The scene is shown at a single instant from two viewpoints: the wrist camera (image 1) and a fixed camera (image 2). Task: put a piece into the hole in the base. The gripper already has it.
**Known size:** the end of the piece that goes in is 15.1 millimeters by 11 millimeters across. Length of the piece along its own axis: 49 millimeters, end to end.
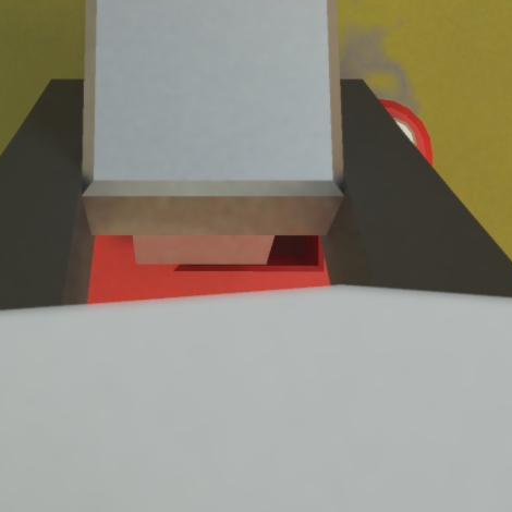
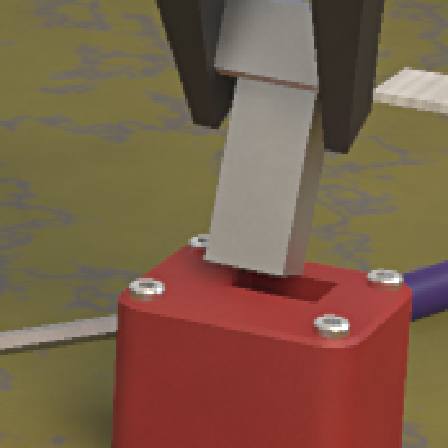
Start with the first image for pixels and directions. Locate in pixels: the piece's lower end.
(200, 218)
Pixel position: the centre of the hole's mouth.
(248, 213)
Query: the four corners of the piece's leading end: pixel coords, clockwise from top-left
(136, 173), (264, 173), (266, 264), (136, 264)
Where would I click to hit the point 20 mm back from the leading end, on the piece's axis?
(204, 169)
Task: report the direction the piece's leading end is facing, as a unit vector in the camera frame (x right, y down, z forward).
[0.00, 0.28, 0.96]
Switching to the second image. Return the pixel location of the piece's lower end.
(253, 267)
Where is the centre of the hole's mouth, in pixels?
(283, 282)
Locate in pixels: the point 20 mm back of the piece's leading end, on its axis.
(273, 158)
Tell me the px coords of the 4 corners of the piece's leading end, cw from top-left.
(204, 259), (225, 258), (302, 275), (282, 276)
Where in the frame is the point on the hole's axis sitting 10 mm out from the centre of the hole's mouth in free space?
(286, 230)
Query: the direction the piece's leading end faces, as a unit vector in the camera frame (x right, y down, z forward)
[-0.18, 0.98, 0.04]
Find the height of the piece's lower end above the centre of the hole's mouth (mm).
1.9
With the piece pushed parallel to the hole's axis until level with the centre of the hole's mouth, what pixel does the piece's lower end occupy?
(252, 277)
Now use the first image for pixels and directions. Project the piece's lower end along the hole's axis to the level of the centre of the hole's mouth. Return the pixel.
(200, 217)
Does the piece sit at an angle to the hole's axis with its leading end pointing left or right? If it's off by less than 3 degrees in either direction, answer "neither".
neither
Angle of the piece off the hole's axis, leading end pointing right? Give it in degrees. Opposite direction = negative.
-1
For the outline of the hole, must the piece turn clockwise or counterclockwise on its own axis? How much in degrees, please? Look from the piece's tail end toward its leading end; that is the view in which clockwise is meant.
0 degrees
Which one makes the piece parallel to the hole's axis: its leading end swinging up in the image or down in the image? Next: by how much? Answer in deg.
17 degrees up
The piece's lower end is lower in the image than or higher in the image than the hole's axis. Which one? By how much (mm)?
0.5 mm lower
